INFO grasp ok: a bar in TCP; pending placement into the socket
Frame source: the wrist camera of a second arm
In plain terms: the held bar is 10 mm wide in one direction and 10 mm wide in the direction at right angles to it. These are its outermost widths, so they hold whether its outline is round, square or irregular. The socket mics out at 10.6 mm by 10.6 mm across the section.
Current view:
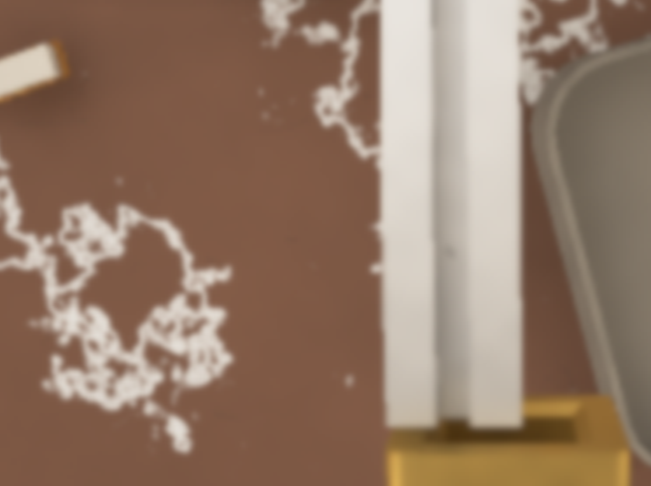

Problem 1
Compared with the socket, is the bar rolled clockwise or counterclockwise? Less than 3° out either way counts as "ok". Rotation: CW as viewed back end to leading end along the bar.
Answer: ok
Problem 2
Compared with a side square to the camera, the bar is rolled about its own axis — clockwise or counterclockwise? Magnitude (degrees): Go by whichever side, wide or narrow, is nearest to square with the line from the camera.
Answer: Clockwise, 3.4°
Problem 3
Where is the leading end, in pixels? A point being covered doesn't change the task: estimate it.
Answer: (457, 409)
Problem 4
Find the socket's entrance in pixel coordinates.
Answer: (508, 421)
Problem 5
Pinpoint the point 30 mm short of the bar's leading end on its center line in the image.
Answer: (453, 27)
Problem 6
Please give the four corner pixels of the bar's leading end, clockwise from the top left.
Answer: (401, 394), (520, 394), (521, 426), (386, 426)
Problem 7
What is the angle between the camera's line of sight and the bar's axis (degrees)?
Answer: 75.4°
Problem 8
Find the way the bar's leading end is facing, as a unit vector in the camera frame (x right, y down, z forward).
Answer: [0.01, 1.00, -0.03]
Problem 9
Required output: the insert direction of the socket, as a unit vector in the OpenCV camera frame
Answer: [0.01, 1.00, -0.03]
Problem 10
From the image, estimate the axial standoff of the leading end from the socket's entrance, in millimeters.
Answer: 1 mm
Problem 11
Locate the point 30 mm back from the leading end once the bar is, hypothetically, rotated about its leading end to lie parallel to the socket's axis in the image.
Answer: (454, 27)
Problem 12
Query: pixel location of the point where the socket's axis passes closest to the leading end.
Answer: (508, 409)
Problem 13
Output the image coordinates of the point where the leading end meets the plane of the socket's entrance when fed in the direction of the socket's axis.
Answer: (457, 421)
